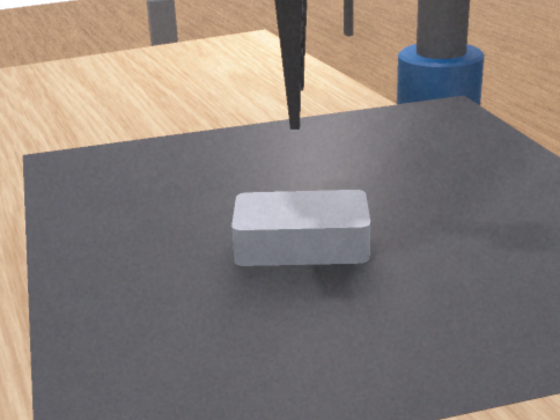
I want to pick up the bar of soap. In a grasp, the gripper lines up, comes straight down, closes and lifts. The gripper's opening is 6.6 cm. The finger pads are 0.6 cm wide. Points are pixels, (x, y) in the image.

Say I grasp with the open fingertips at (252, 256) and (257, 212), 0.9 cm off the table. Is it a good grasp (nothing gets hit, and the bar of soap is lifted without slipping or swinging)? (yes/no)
yes
